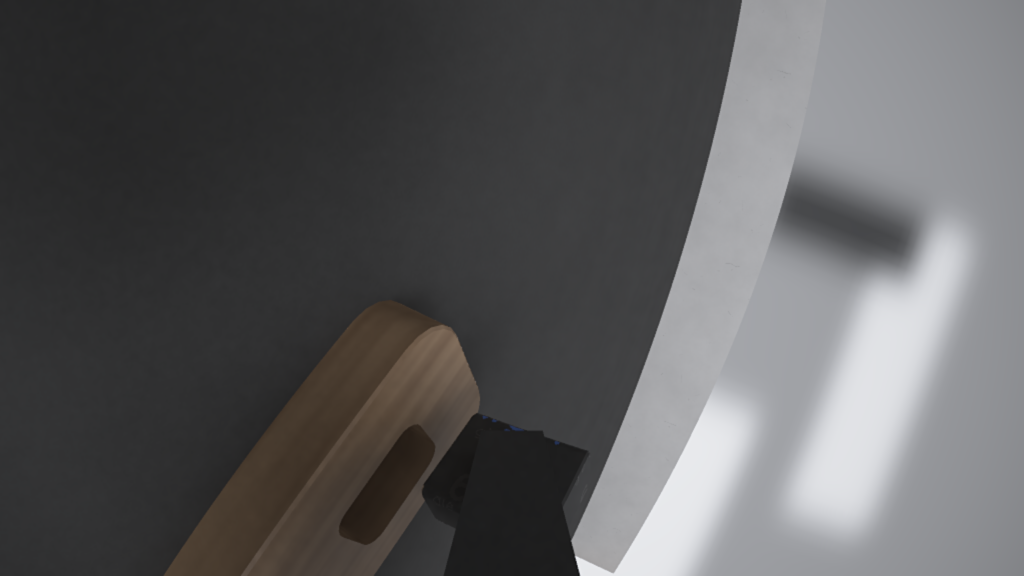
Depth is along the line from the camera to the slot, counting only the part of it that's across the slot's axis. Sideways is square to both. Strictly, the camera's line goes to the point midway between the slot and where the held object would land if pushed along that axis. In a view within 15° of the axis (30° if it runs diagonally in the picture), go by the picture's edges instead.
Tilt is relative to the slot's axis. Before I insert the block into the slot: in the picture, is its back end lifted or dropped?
Lifted
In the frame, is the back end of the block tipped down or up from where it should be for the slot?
up
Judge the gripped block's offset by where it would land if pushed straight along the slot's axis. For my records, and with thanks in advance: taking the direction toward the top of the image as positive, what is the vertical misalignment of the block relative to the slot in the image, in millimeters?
+11.0 mm
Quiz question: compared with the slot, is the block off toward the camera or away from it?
Away from it
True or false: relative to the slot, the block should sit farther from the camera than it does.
False
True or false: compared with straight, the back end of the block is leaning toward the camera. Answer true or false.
true
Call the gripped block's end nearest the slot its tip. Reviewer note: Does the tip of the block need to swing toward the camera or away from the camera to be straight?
The tip needs to swing 6° toward the camera.
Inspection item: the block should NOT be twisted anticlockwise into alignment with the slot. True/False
False
